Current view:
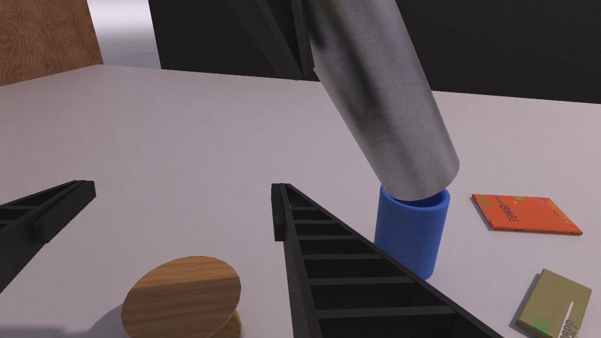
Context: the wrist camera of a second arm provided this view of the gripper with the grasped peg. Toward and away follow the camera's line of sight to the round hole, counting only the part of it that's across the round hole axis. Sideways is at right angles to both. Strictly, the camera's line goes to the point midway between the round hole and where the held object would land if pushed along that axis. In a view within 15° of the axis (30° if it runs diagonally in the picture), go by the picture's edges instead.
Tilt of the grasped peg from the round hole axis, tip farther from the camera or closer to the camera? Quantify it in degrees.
farther, 20 deg

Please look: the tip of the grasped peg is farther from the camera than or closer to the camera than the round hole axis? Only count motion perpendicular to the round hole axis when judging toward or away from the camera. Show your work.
Tip at (421, 176), round hole at (414, 190)
Gap along the axis ≈ 27.6 mm
Pushed straight in, it lands at (408, 246)
Its miss has a component of 54.6 px closer to the camera
Scale that way ≈ 1.42 px/mm
Offset = 54.6 / 1.42 = 38.5 mm
=> closer
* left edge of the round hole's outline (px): (387, 185)
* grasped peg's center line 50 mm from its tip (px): (349, 30)
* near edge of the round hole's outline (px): (412, 204)
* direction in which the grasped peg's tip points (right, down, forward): [0.52, 0.69, 0.51]
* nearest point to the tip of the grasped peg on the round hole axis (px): (424, 131)
